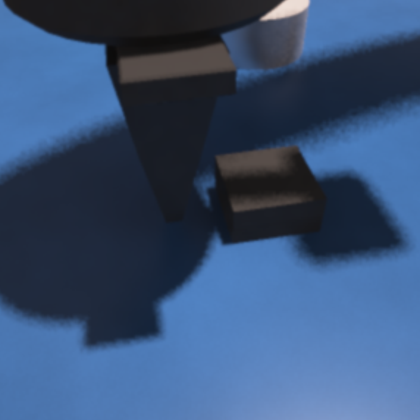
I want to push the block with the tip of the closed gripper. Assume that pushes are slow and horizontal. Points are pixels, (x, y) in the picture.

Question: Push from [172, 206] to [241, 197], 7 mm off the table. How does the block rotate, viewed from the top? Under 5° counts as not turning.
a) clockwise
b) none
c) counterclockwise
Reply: b
